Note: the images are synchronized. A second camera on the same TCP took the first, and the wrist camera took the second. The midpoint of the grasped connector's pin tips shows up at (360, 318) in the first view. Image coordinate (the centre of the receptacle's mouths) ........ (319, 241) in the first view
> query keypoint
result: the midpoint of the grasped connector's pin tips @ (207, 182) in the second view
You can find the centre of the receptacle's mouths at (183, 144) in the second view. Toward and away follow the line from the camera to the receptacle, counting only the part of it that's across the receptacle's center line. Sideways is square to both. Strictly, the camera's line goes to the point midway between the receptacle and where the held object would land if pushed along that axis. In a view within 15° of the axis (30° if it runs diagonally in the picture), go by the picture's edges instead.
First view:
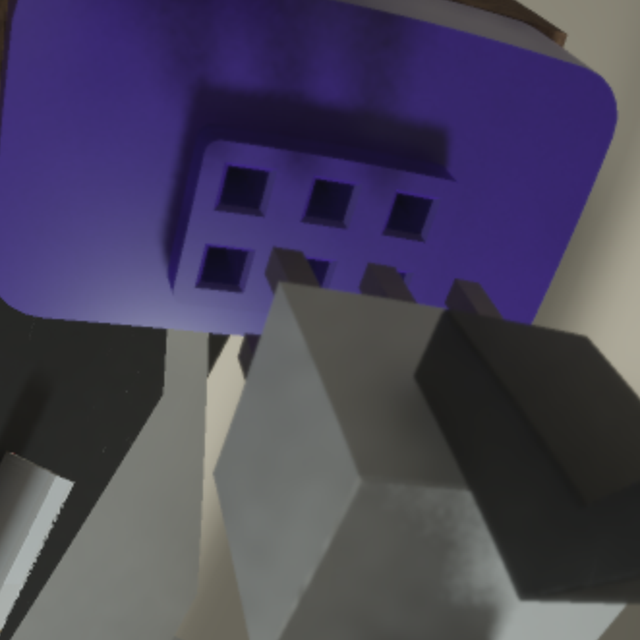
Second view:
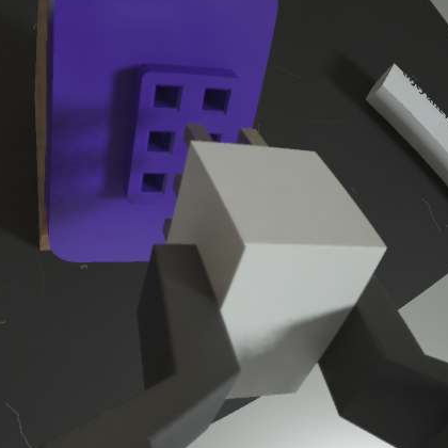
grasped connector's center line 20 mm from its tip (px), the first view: (414, 428)
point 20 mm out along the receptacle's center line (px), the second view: (207, 191)
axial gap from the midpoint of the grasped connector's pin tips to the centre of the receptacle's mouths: 17 mm
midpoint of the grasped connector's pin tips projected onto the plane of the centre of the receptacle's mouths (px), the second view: (186, 142)
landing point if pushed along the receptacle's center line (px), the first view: (321, 246)

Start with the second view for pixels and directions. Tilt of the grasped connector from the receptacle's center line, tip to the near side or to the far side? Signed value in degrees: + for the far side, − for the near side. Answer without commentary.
0

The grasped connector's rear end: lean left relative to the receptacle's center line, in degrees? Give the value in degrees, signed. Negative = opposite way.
0

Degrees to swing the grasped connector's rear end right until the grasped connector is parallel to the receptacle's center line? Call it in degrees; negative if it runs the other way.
0

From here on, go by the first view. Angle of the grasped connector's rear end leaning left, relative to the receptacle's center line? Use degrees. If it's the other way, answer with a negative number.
0

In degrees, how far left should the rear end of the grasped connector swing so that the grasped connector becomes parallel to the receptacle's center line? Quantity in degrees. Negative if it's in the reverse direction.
0
